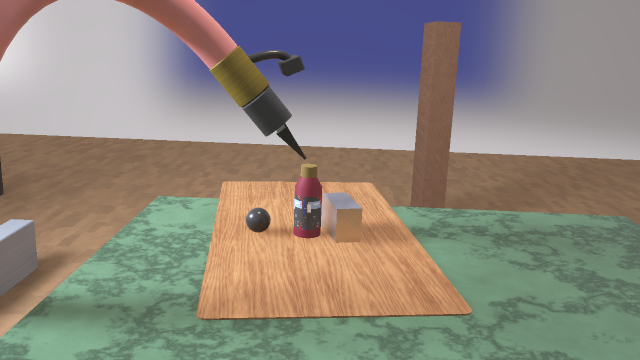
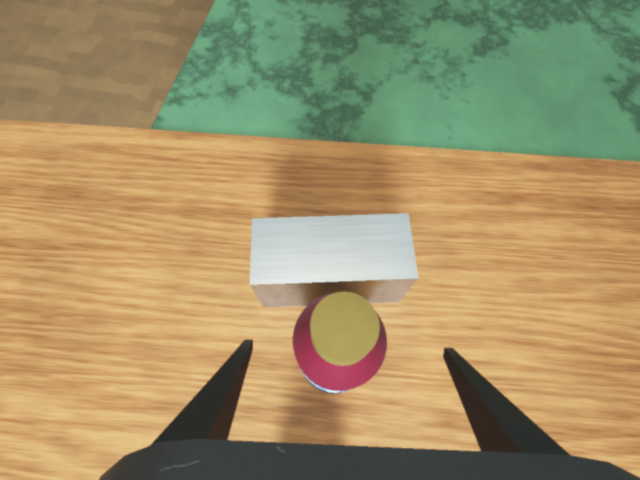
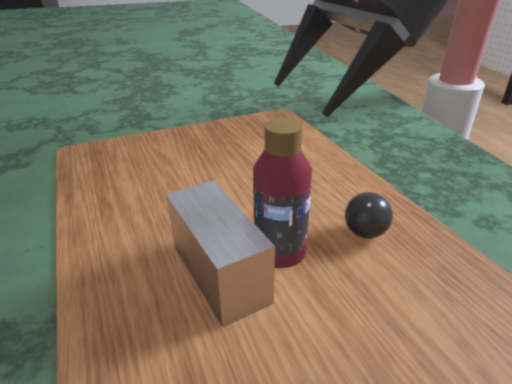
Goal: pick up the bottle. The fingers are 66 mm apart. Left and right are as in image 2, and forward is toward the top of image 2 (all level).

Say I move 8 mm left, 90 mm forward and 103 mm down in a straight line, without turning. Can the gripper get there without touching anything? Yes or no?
No
